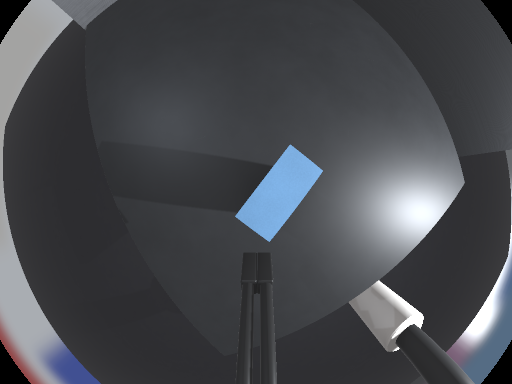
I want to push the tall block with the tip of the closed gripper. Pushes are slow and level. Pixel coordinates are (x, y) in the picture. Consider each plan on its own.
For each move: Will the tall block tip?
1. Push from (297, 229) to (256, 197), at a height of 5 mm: No
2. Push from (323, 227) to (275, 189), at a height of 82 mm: Yes
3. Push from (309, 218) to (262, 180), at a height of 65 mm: Yes
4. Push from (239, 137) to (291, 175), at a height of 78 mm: Yes
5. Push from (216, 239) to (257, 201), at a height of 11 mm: No
